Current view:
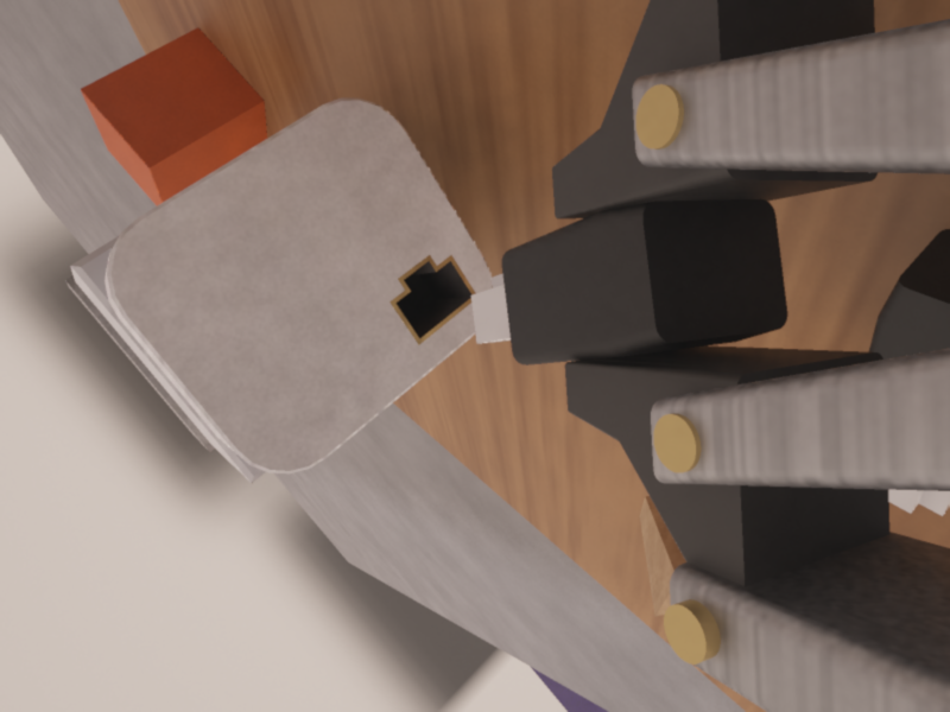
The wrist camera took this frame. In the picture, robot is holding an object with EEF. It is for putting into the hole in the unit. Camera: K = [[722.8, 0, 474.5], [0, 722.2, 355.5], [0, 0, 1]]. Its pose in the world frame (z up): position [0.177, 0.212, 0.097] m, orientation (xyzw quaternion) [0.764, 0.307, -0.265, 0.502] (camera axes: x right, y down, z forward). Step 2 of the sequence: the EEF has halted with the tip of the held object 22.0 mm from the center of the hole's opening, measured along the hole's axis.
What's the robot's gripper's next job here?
Tilt the object's back end 6° toward the bottom of the picture and 4° to the far side, pivoting on its leading end. Twist it 31° counterclockwise, as seen from its back end. Shift the object 3.1 mm toward the top of the picture and 1.2 mm to the near side. Then push it straight in.
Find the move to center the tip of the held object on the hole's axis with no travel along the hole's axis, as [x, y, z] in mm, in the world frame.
[-2.9, 1.4, -0.7]
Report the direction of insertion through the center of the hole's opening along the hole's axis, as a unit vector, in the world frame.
[-0.43, -0.90, 0.00]
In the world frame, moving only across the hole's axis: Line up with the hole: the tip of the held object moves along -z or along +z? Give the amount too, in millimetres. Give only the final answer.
-z, 0.7 mm
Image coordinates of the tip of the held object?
(511, 316)
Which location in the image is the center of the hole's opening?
(435, 299)
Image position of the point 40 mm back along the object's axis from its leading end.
(716, 268)
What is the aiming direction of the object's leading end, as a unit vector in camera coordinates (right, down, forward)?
[-0.41, 0.06, 0.91]
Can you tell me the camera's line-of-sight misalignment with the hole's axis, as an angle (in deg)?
25°
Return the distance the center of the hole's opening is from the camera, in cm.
12.0 cm
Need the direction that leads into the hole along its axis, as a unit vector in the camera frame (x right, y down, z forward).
[-0.47, -0.04, 0.88]
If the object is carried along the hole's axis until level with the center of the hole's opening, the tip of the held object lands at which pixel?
(442, 317)
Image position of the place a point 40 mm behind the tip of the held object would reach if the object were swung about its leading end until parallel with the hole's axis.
(739, 311)
